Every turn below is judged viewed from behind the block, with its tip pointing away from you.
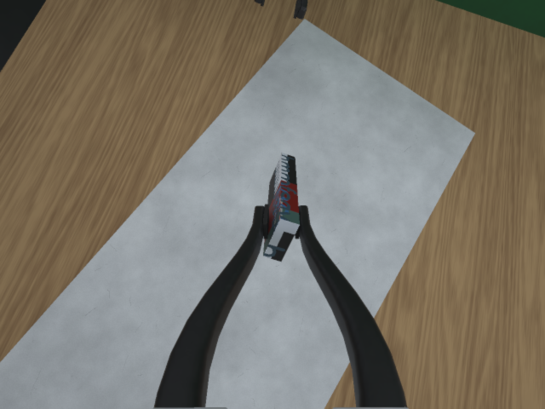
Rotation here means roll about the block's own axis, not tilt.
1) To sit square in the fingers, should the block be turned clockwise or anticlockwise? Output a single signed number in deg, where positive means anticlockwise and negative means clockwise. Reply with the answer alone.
21.1
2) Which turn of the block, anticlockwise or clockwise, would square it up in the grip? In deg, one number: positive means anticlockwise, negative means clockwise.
21.1
